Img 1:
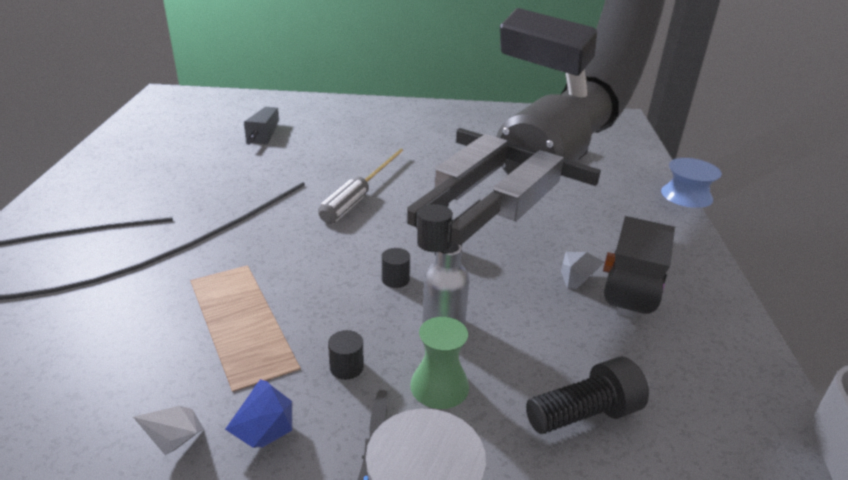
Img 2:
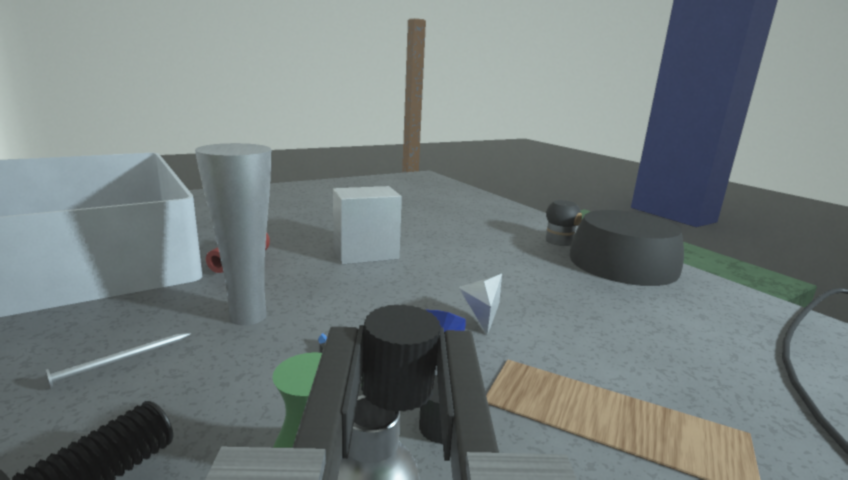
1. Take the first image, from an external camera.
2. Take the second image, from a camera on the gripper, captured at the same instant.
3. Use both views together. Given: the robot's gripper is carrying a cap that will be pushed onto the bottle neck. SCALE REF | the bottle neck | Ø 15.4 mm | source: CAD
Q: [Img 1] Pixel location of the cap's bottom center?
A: [434, 243]

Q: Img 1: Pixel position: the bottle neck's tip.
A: [449, 247]

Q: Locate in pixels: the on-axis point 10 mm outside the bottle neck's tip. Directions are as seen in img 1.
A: [450, 233]

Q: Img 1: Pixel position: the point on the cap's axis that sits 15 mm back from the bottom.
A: [434, 221]

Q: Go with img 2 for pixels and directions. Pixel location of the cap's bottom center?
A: [397, 386]

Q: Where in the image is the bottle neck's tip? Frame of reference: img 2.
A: [372, 411]

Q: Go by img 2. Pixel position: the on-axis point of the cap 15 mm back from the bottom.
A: [401, 341]

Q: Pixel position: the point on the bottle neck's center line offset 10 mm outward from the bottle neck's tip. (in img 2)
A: [372, 380]

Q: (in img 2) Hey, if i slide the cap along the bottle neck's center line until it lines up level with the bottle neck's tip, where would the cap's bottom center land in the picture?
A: [396, 396]

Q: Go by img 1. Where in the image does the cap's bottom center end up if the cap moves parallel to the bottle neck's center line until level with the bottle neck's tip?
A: [434, 248]

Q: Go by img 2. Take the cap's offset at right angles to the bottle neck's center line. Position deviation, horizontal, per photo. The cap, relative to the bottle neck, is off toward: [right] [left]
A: Right

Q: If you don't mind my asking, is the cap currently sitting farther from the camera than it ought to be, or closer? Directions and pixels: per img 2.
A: farther

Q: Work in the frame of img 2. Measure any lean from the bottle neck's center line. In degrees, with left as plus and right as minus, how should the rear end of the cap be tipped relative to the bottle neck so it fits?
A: +2°
